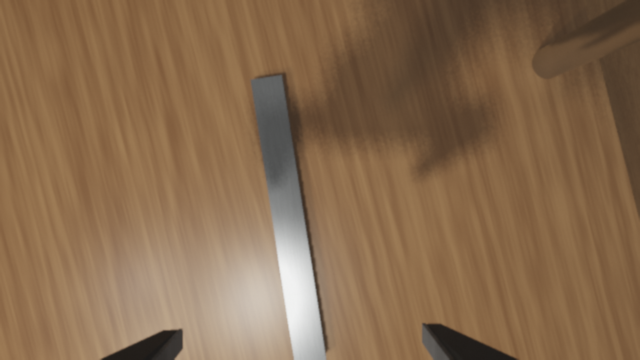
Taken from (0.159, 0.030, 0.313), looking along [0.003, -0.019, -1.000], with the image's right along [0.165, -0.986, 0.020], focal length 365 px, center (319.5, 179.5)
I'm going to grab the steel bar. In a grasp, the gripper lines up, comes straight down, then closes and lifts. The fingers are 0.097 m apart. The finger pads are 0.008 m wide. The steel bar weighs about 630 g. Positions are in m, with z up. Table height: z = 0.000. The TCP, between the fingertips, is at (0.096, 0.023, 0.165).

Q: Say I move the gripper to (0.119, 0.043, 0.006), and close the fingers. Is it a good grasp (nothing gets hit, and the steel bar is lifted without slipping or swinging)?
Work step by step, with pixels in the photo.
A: Open fingertips: (231, 225) and (347, 223)
Their height above the table: 0.006 m
Way in: clear.
The fingers overlap it by 0.007 m from their tips.
Width at the pads: 0.026 m
Once gripped, the pads press on it about 10° from head-on.
Weight: about 630 g
Center of mass: (289, 219), 0.004 m horizontally from the middle of where it's gripped
The pads can hold that.
Answer: Yes.
